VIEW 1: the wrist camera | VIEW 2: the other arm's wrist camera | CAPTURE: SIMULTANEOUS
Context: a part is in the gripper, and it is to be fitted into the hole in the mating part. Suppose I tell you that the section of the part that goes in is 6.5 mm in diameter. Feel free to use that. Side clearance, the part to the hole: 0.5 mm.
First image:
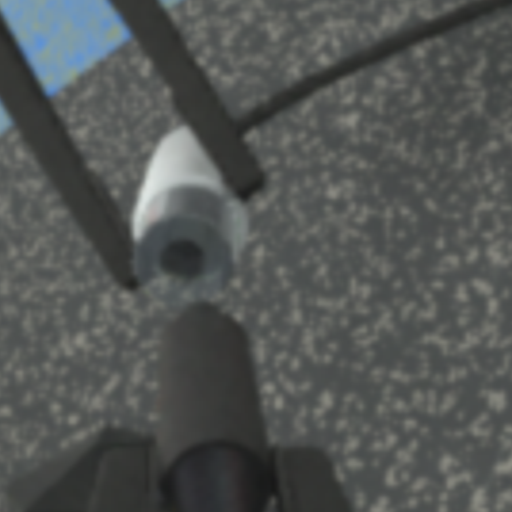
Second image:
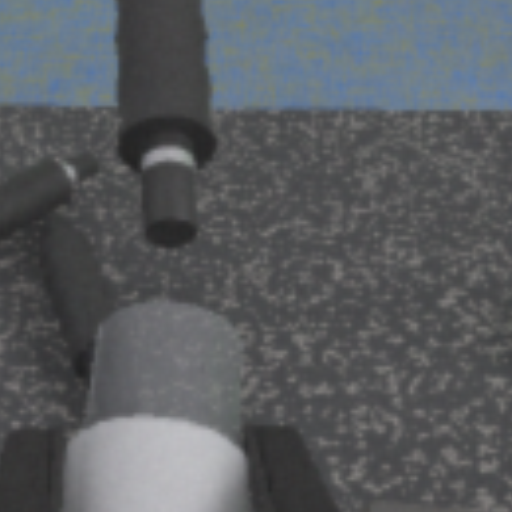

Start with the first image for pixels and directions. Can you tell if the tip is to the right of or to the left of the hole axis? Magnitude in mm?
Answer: right, 4.0 mm
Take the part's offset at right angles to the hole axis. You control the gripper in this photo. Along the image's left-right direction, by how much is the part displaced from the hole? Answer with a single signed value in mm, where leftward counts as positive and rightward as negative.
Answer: -4.0 mm
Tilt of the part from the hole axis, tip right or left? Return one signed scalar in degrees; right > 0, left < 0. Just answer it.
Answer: -4
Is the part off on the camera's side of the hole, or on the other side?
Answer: the other side
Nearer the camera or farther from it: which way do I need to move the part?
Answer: Nearer the camera.
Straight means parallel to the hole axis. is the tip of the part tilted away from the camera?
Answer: yes
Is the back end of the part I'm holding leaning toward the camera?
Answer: Yes.
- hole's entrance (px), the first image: (183, 261)
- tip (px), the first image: (200, 321)
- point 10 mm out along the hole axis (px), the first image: (178, 286)
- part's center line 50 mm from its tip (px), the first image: (215, 470)
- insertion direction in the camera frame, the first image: [0.11, -0.24, 0.96]
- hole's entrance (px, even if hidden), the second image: (170, 339)
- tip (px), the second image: (170, 233)
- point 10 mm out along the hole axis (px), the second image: (178, 263)
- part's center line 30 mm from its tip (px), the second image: (161, 47)
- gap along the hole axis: 17.1 mm
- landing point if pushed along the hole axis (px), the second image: (157, 357)
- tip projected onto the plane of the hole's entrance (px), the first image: (207, 276)
